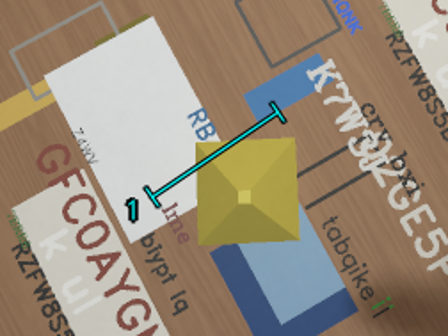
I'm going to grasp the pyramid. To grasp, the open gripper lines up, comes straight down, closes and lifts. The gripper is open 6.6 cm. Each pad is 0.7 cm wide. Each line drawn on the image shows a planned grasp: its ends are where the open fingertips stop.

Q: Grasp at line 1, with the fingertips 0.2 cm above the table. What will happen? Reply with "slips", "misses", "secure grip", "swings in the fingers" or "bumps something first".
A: slips
